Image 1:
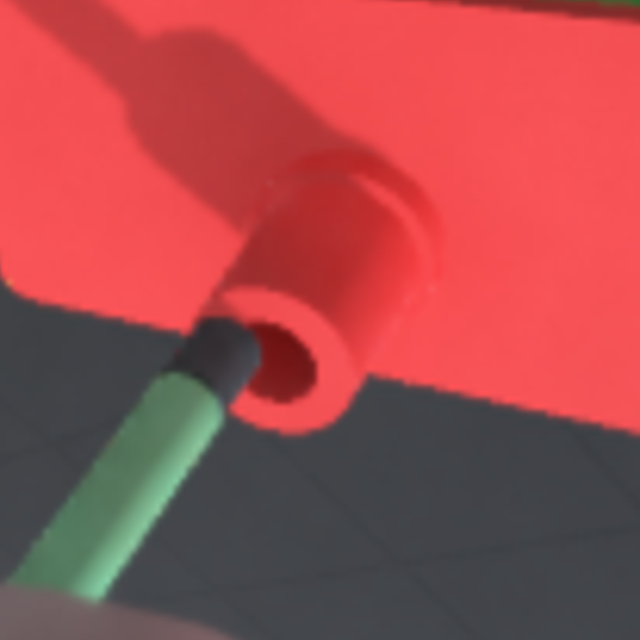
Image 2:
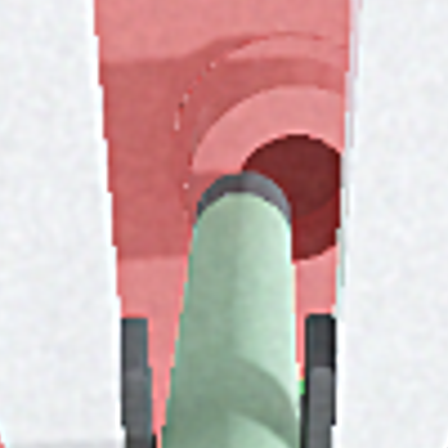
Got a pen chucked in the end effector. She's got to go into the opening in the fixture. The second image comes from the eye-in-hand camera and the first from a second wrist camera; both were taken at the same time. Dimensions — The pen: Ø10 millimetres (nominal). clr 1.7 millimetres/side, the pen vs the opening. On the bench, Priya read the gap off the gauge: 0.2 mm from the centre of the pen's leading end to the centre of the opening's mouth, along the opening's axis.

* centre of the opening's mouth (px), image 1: (269,362)
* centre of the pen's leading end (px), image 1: (229,342)
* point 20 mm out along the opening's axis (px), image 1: (202,467)
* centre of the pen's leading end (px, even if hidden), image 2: (242,217)
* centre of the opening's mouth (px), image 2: (295,198)
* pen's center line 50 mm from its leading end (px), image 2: (235,347)
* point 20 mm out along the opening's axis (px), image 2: (302,243)
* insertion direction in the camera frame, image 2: [0.02, -0.43, 0.90]
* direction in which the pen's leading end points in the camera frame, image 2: [0.04, -0.42, 0.90]
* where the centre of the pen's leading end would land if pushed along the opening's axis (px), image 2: (242,216)
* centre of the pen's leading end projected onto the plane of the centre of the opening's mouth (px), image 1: (230,341)
